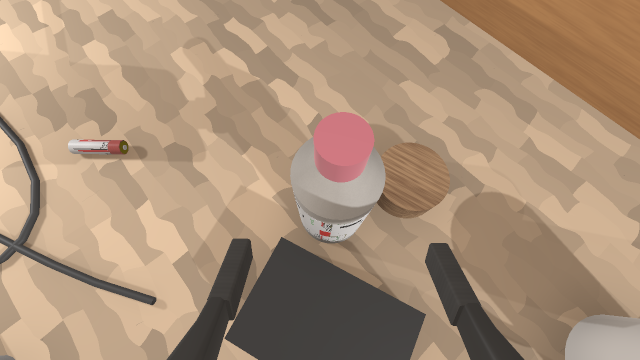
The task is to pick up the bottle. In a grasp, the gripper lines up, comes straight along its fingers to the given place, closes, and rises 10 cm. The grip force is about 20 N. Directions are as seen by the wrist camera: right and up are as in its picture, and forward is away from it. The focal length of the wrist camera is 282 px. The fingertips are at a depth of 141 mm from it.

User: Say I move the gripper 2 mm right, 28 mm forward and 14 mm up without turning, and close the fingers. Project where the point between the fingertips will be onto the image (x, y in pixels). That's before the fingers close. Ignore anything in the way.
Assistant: (340, 216)

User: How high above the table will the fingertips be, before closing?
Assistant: 95 mm

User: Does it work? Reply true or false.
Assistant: false

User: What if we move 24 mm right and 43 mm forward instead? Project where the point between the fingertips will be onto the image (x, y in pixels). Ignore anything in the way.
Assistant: (371, 234)

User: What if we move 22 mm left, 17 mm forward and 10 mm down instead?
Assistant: (297, 260)

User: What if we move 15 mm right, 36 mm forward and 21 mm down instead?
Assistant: (359, 270)

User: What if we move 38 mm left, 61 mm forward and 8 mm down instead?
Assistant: (280, 240)
